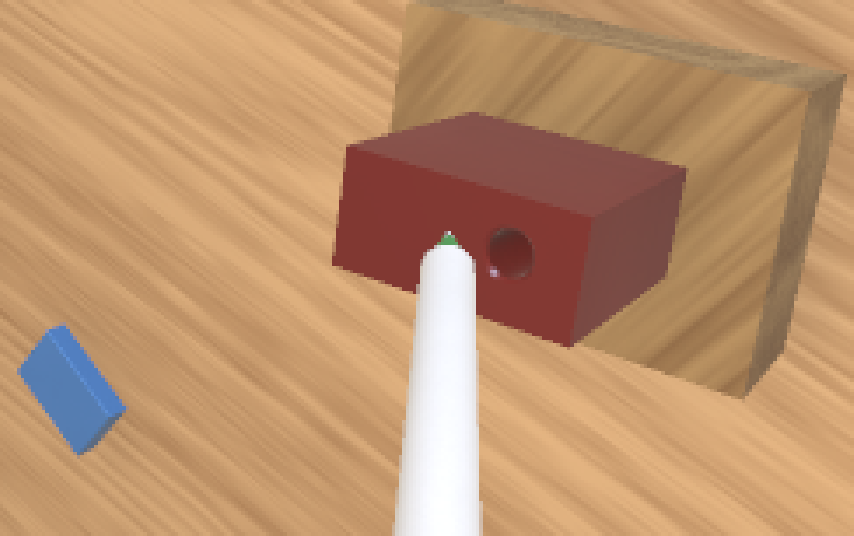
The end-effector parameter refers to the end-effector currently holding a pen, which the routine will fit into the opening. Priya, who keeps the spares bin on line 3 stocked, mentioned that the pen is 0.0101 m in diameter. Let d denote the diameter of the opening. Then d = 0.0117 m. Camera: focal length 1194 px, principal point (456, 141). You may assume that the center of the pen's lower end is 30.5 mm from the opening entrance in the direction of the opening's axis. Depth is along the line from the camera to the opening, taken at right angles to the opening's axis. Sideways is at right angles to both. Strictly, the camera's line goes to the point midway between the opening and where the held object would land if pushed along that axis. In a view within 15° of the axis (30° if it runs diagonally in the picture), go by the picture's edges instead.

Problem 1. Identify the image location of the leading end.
(449, 233)
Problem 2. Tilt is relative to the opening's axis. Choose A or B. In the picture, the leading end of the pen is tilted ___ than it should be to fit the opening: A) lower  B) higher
B
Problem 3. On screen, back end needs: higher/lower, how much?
Higher, 18°
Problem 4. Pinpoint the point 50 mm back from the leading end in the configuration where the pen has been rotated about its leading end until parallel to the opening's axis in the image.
(302, 298)
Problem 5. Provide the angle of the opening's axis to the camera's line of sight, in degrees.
30°
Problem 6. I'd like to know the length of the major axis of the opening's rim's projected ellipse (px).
51 px
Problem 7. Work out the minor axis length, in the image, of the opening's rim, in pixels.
44 px
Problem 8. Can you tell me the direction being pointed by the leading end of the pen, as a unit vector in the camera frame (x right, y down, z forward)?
[0.01, -0.25, 0.97]
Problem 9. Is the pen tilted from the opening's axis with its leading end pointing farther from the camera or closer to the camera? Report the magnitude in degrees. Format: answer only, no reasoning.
farther, 23°
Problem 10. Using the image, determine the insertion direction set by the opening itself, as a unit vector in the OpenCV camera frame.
[0.48, -0.15, 0.86]
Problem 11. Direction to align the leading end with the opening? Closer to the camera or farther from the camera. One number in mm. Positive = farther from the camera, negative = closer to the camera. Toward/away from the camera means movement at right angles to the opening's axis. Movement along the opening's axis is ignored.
7
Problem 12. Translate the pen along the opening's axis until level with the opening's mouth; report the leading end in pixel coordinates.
(515, 204)
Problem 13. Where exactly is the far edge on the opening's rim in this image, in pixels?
(489, 264)
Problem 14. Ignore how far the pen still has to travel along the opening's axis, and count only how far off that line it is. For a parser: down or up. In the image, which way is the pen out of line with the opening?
up
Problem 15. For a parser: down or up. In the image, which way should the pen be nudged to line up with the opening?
down
